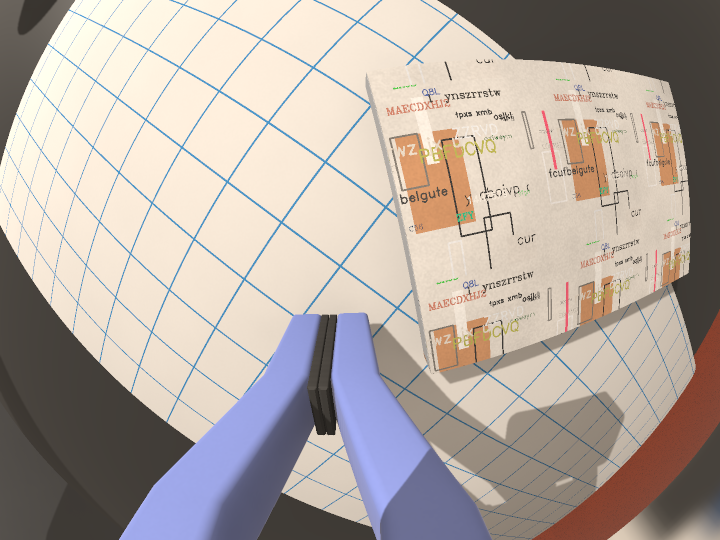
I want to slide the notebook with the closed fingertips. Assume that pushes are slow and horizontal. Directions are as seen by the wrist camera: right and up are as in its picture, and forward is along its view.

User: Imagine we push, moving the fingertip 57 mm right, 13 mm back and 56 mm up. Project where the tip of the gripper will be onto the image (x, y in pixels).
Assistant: (520, 153)

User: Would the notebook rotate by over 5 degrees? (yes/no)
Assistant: yes
